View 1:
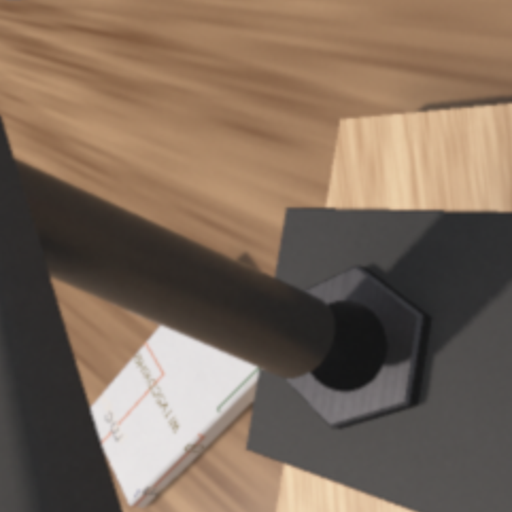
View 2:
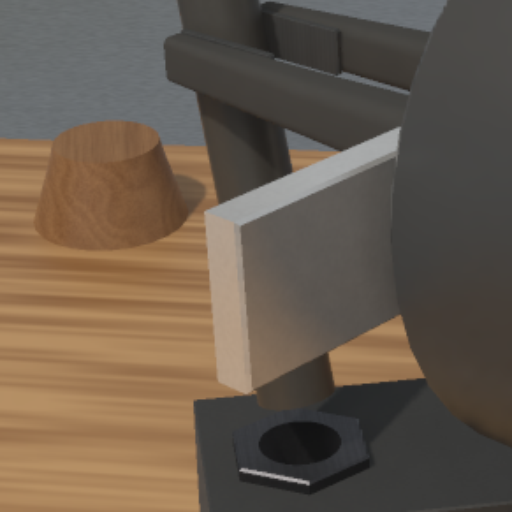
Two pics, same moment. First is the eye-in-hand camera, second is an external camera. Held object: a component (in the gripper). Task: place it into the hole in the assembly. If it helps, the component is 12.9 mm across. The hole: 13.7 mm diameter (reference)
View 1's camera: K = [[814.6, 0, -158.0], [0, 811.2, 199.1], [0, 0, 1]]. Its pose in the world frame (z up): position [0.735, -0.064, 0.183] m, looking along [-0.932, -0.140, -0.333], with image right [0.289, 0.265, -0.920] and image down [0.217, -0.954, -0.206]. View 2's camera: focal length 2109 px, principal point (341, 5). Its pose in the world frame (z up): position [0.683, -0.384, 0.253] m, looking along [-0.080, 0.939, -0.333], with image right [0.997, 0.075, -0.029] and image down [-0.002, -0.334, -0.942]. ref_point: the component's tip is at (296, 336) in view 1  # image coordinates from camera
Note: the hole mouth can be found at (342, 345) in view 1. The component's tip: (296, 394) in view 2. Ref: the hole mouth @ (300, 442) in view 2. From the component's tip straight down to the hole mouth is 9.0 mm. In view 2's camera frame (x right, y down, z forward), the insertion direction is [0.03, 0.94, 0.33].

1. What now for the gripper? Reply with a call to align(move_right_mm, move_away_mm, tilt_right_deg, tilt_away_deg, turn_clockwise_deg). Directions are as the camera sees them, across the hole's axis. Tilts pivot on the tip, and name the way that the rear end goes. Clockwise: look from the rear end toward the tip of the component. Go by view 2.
align(0.2, 0.0, 9, -10, 0)
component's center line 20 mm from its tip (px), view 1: (183, 285)
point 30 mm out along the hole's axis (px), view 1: (184, 313)
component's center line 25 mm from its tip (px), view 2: (267, 249)
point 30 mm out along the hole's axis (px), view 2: (293, 278)
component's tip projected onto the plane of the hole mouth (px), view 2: (298, 442)
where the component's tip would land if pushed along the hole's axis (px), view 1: (340, 345)
